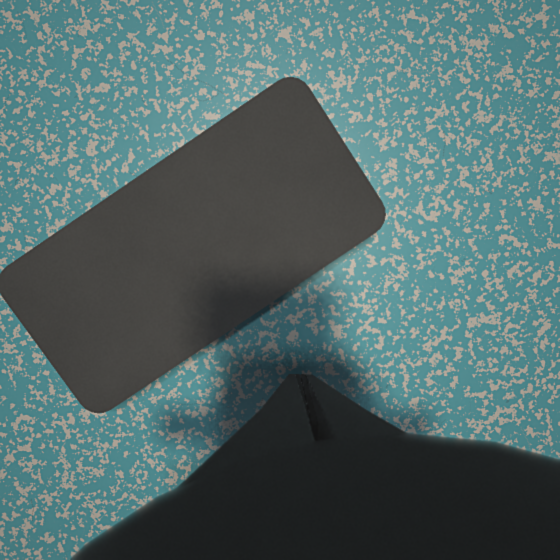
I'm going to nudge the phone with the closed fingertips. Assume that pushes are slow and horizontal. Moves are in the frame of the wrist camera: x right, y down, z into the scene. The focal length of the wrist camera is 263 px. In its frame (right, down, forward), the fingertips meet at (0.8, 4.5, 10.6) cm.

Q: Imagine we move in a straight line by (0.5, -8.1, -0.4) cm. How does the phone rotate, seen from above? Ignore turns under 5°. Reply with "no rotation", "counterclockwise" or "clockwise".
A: counterclockwise
